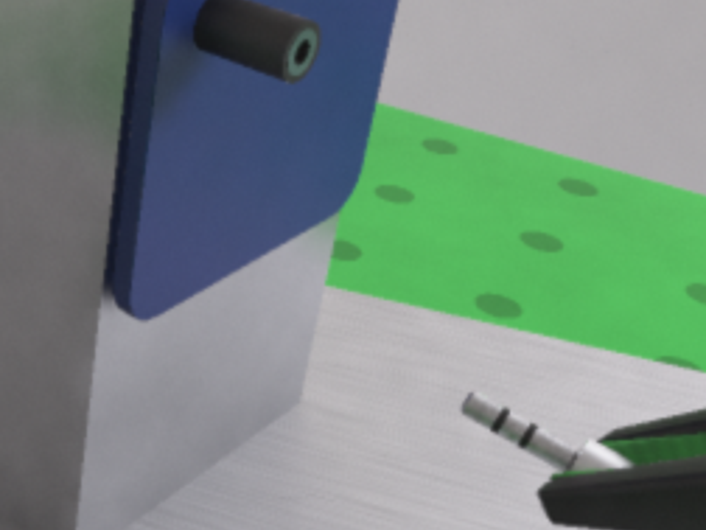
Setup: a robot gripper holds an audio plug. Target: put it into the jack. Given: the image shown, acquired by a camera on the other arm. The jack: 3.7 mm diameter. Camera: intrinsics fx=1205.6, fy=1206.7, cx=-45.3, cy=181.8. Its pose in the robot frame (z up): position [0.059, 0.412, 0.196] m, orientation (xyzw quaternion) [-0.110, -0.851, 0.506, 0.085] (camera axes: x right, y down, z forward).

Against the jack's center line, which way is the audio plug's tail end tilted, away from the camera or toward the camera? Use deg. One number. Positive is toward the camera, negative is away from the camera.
-11.2
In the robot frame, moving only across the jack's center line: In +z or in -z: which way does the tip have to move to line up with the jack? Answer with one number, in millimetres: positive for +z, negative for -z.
+35
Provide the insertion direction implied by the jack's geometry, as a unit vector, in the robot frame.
[0.45, -0.89, 0.00]
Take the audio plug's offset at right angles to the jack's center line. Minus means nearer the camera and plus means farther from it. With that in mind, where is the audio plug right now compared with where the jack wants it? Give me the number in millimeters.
+12 mm
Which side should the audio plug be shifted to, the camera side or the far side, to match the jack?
The camera side, 12 mm.
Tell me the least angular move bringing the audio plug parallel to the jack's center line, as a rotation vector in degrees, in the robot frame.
[8, 4, -8]
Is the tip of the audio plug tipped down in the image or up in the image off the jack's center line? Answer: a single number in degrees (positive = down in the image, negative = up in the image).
-4.1
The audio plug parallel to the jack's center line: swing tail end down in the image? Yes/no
no
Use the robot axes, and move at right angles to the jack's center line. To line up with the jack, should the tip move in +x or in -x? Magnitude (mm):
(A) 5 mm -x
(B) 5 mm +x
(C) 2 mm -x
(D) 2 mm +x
A
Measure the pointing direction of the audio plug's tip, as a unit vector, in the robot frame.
[0.56, -0.82, 0.16]
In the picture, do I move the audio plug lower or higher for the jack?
Move it higher in the picture.
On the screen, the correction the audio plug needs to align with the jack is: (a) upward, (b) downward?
(a) upward
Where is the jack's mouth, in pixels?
(302, 52)
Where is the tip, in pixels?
(465, 400)
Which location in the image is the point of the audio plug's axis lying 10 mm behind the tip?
(542, 444)
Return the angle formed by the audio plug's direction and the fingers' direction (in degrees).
49.8
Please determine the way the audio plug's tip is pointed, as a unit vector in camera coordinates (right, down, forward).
[-0.75, -0.46, 0.47]
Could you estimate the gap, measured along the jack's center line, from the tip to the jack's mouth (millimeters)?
35
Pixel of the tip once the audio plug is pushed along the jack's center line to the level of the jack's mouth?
(238, 283)
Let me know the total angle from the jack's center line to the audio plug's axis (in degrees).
11.9
